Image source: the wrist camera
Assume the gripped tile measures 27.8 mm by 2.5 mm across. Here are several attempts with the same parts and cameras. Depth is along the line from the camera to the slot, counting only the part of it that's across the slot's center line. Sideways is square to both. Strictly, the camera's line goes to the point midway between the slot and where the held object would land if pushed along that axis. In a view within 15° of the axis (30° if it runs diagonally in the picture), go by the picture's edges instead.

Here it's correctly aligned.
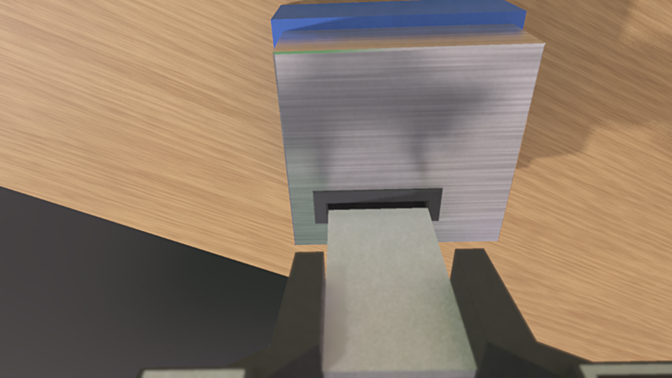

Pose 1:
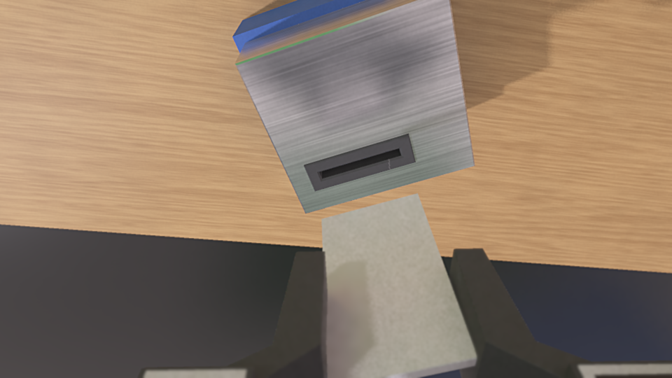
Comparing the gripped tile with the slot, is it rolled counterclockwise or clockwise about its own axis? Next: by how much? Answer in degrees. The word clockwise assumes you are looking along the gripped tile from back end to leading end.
1 degree clockwise
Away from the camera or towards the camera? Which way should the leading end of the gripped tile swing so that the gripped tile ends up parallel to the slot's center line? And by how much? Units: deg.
1 degree away
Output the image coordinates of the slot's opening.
(360, 164)
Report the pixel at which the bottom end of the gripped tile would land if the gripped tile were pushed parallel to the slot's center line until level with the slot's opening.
(361, 158)

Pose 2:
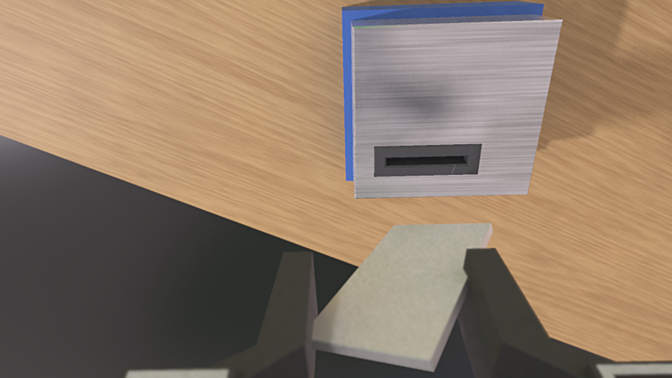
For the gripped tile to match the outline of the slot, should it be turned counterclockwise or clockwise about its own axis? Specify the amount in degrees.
17 degrees clockwise
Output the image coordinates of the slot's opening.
(427, 161)
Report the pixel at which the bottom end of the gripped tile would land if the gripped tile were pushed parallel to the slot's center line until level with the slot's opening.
(419, 175)

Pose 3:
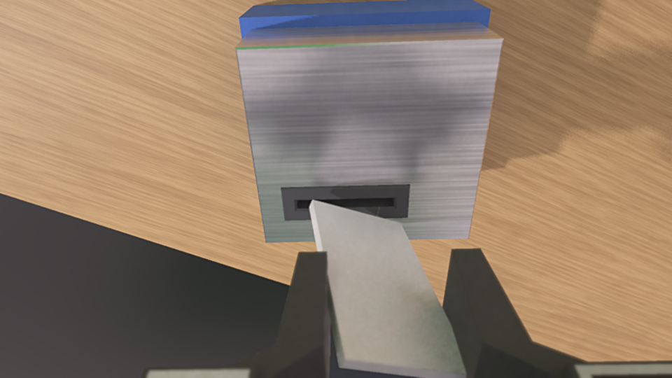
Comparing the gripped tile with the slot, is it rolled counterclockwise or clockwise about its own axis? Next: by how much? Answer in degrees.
25 degrees clockwise
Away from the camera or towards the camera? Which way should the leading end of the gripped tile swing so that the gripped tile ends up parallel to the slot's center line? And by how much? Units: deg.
1 degree away
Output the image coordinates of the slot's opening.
(345, 204)
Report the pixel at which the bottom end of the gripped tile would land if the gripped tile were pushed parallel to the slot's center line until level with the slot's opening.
(356, 208)

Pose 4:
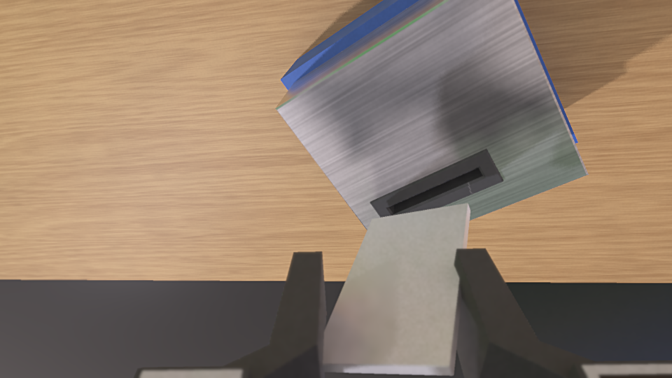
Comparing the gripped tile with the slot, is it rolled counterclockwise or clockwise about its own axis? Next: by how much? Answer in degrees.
10 degrees clockwise
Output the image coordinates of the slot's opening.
(433, 193)
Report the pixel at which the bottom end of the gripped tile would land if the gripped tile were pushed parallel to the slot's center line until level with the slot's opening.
(418, 200)

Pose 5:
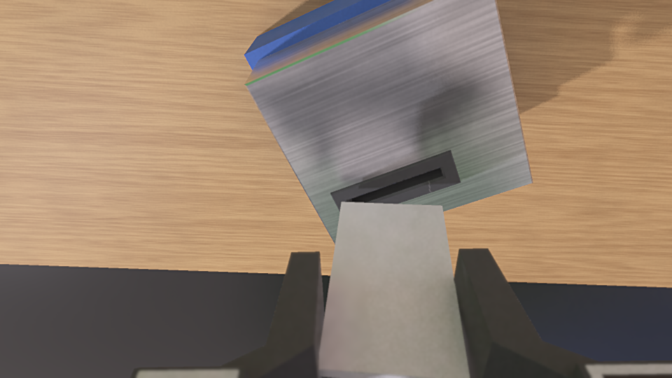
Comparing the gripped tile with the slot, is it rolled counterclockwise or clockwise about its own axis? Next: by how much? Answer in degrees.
21 degrees clockwise
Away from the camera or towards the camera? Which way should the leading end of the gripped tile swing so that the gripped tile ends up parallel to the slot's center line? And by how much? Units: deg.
3 degrees away
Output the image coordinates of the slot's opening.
(395, 189)
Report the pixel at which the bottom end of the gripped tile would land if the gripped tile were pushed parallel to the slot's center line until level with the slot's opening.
(388, 192)

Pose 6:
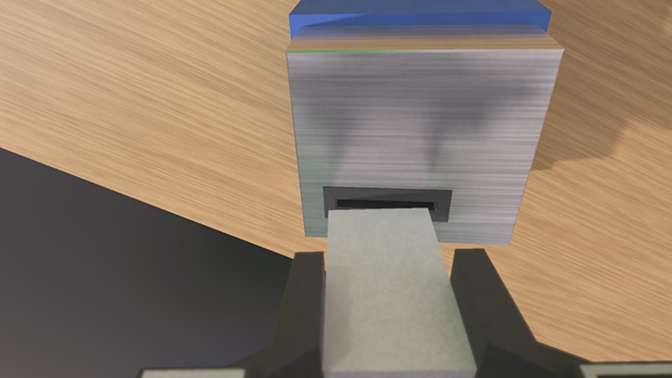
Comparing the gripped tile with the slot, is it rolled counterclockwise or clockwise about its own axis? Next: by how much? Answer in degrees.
0 degrees
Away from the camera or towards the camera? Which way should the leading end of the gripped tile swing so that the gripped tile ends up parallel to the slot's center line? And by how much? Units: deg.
2 degrees towards
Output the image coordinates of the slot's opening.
(385, 206)
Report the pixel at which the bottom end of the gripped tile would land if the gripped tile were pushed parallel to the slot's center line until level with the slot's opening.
(378, 204)

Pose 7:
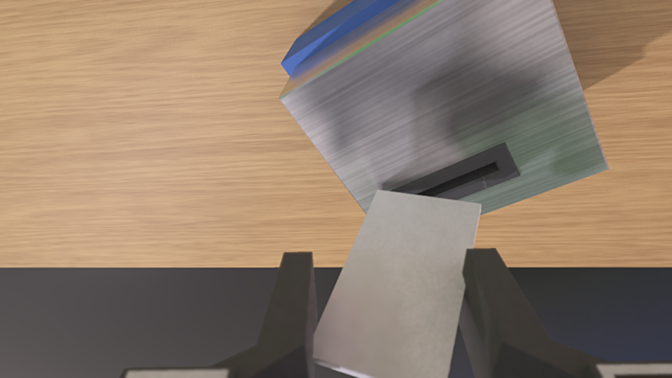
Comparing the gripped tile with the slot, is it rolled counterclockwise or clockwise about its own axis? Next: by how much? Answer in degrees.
25 degrees clockwise
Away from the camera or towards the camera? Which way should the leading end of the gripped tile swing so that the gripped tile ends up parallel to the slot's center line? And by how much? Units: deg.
6 degrees away
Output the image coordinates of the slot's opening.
(446, 187)
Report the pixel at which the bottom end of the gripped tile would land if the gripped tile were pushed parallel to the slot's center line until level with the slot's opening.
(426, 190)
